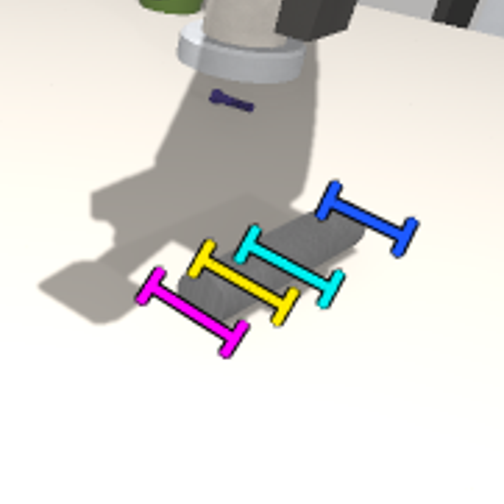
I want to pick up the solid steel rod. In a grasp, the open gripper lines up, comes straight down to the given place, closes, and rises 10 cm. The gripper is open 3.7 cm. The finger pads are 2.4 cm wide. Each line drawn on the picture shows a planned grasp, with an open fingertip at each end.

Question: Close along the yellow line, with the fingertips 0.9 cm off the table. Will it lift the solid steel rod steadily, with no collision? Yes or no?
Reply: Yes
